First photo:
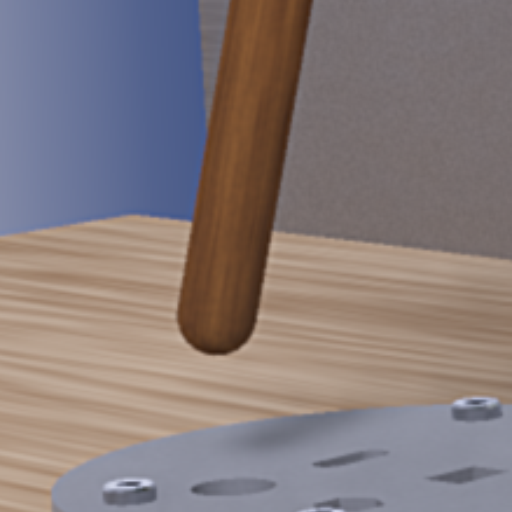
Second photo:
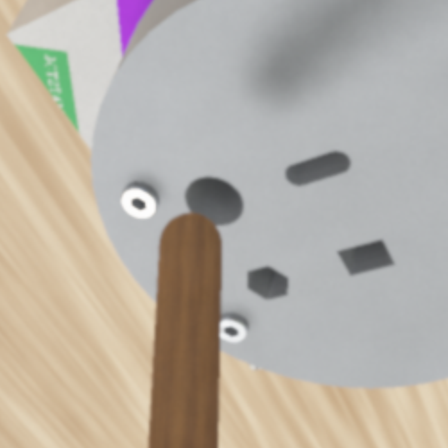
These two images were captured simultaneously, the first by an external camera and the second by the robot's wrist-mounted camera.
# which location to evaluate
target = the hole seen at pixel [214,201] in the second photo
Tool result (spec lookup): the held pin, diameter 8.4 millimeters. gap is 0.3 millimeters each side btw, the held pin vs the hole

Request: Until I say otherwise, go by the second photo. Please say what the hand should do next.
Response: Tilt the held pin's rear end 13° to the left and 3° nearer to the camera, pivoting on its tip. Move the held pin 2 mm to the right and 7 mm further from the camera. Then guide it straight in.
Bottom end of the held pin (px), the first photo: (210, 353)
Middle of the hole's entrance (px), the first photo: (233, 487)
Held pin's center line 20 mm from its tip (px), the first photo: (242, 167)
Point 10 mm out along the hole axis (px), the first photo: (227, 391)
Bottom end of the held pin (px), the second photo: (191, 221)
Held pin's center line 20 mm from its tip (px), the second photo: (187, 346)
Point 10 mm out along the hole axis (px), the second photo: (198, 248)
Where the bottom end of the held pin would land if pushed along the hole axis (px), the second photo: (213, 159)
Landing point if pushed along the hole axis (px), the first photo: (217, 474)
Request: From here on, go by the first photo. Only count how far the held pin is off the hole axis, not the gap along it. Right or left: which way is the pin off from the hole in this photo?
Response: It's off to the left.
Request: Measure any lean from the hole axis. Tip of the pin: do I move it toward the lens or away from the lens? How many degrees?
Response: Toward the lens, 4°
